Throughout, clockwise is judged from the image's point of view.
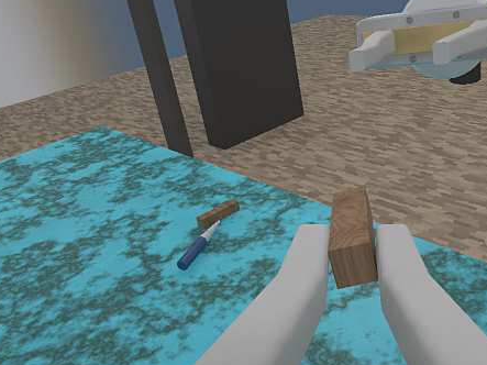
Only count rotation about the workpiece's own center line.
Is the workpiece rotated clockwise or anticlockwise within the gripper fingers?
Anticlockwise
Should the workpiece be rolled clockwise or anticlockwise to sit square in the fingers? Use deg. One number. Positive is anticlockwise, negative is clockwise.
-13
